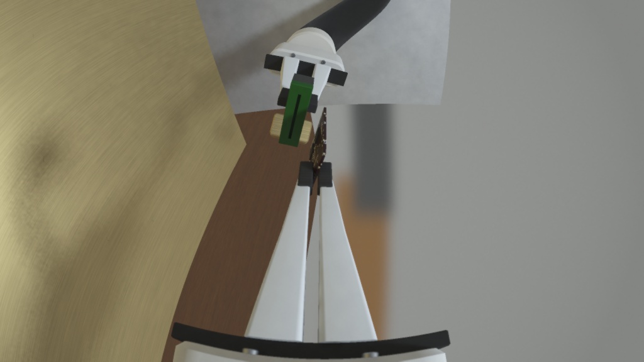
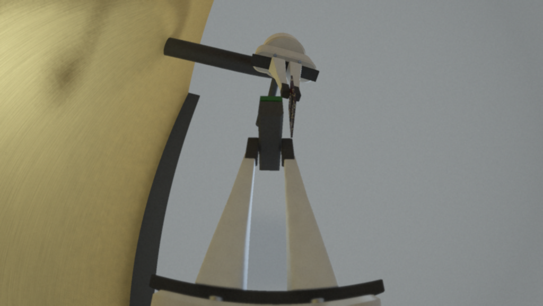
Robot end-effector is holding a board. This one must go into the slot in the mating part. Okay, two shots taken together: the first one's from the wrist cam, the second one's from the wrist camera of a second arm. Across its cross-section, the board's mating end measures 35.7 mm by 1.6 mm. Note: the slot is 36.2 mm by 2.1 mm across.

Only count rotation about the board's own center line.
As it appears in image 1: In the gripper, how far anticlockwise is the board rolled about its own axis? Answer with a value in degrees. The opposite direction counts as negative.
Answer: -13.2
